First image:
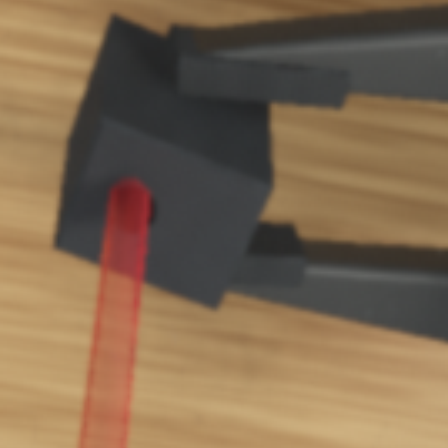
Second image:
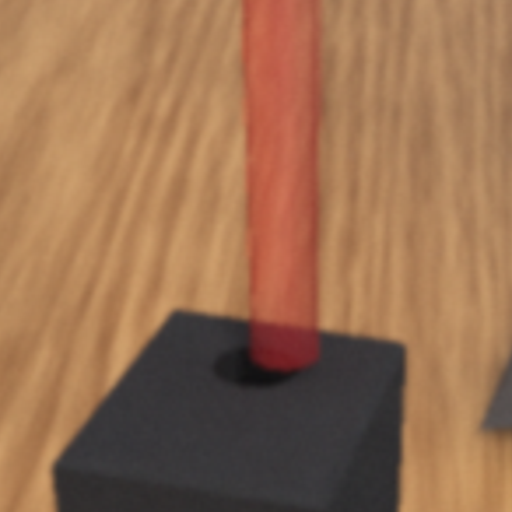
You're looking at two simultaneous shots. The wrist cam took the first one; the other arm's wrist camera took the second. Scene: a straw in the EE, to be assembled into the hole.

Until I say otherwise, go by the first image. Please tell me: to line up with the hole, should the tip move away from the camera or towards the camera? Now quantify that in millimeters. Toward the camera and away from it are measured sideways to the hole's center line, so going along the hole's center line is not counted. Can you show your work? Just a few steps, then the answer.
The first image: tip at [129, 197], hole at [131, 209]
The second image: tip at [285, 353], hole at [256, 366]
Let g be the gap along the axis, d the offset away from the first image's camera, and s the offset to the right in the first image
s ≈ -0.4 mm
In the first image it looks -1.7 mm out along the axis: 0.45 g + 0.89 d = -1.7
In the second image it looks 1.1 mm out along the axis: 0.88 g + 0.01 d - 0.47 s = 1.1
Solving: g = 1.1 mm, d = -2.4 mm
=> 2.4 mm away
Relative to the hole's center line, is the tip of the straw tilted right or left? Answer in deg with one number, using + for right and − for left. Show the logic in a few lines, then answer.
Tip at [129, 197]
50 mm back along its center line: [109, 382]
If it were straight, that would be at [116, 381]
The difference has a component of 6.5 px left
At about 7.75 px/mm, that's 6.5 / 7.75 = 0.8 mm
Its rear end leans asin(0.8 / 50) = 1° that way, so its tip points right
=> 1
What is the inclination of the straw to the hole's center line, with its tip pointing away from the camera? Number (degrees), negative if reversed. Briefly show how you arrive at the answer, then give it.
If it were straight, the straw would be seen about 26° from end-on
It's seen about 27° from end-on
Its rear end leans 27 - 26 = 1° away from the camera, so its tip points towards the camera
=> -1
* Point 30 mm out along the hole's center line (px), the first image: [124, 313]
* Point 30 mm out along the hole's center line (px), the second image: [248, 7]
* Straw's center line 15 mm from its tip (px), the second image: [283, 184]
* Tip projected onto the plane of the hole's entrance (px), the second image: [285, 364]
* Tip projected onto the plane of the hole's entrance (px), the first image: [130, 193]
